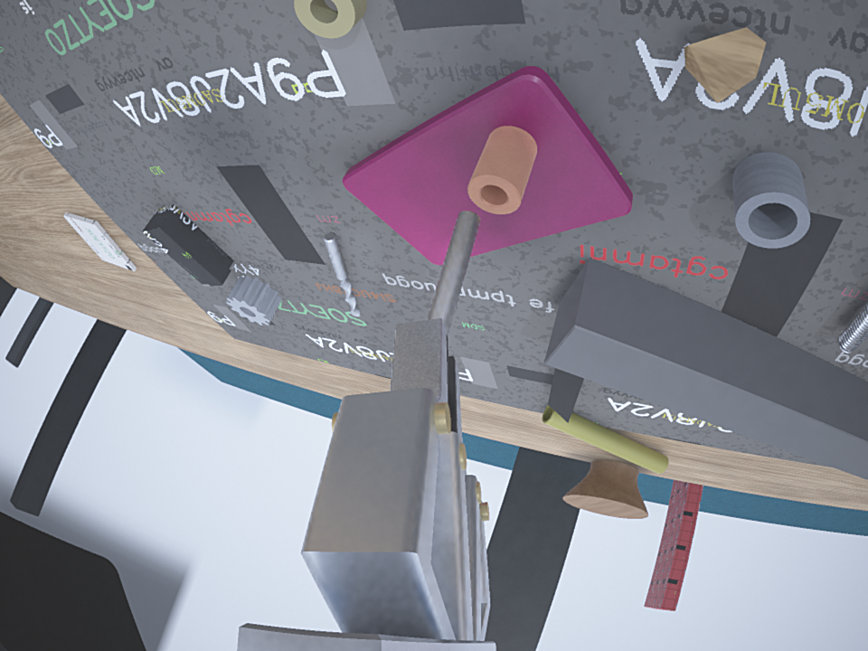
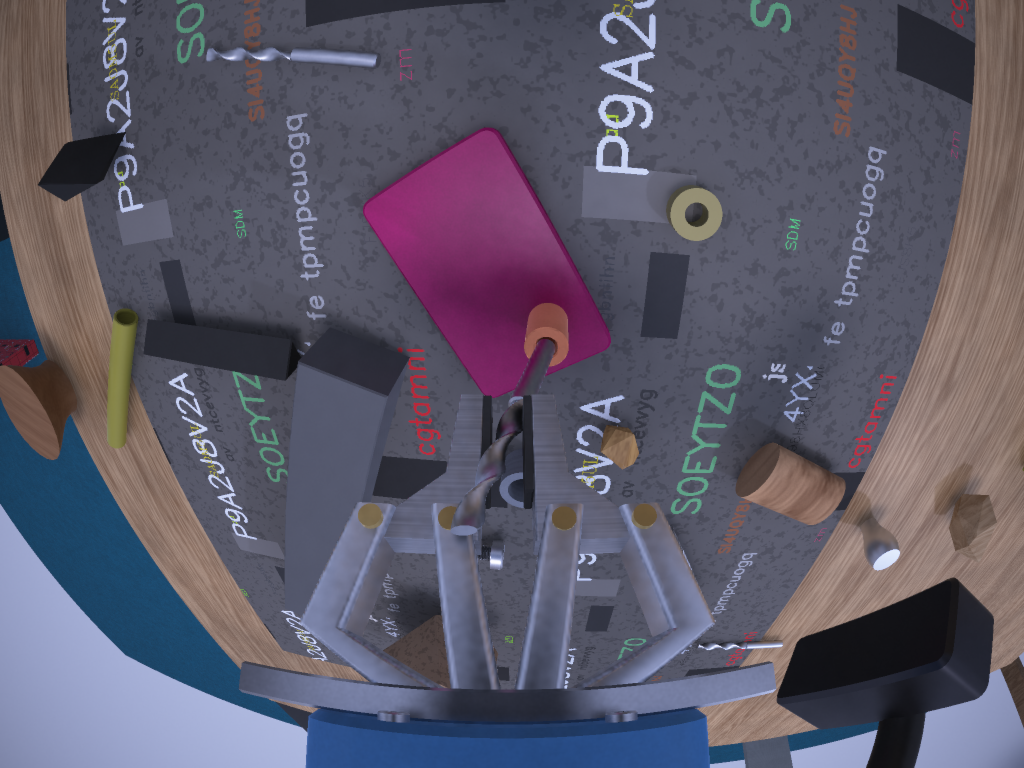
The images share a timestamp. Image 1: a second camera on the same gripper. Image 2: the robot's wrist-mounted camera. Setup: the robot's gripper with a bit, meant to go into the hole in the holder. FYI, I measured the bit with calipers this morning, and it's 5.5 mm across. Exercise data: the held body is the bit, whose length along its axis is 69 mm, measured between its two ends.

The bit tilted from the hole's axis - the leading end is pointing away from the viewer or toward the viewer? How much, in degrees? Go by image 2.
Toward, 1°
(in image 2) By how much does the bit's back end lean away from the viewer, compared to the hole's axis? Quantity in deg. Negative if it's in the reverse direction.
1
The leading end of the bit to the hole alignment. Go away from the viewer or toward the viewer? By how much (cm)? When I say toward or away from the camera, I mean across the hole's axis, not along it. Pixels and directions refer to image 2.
Away, 0.39 cm
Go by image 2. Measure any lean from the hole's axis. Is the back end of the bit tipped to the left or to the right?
left
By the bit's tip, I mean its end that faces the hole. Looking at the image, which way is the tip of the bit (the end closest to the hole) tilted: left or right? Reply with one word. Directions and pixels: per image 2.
right
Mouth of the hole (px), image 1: [493, 196]
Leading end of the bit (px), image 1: [469, 215]
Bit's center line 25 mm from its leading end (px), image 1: [441, 312]
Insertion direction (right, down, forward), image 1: [0.33, -0.84, 0.42]
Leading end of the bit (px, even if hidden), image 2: [546, 346]
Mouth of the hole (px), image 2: [546, 347]
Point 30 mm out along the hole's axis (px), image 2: [542, 403]
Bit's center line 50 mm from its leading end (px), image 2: [495, 460]
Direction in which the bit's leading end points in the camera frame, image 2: [0.26, -0.51, 0.82]
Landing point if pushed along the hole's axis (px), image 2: [547, 336]
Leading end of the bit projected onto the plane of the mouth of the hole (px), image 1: [478, 194]
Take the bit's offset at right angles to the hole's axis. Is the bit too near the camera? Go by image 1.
No
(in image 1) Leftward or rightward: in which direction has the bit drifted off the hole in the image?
Leftward
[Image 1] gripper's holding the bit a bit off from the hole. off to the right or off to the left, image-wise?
to the left
